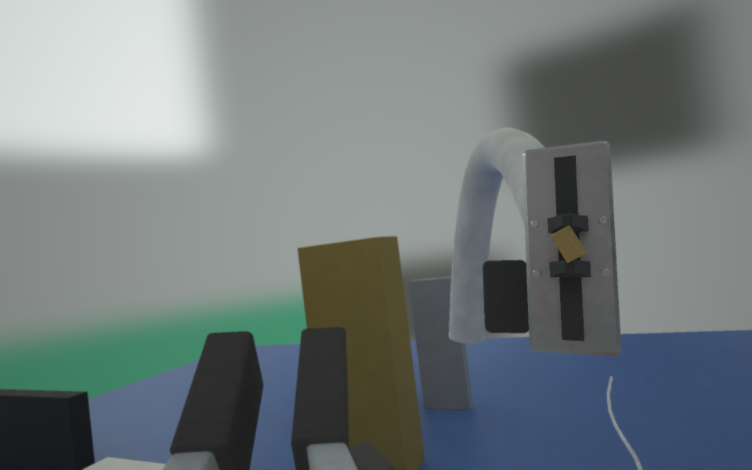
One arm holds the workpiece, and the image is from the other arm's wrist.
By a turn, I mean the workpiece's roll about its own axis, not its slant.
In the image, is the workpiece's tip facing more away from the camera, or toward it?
toward

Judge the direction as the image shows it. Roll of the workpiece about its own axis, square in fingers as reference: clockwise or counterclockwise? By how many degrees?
counterclockwise, 27°

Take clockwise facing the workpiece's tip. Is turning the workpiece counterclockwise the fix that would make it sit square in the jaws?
no
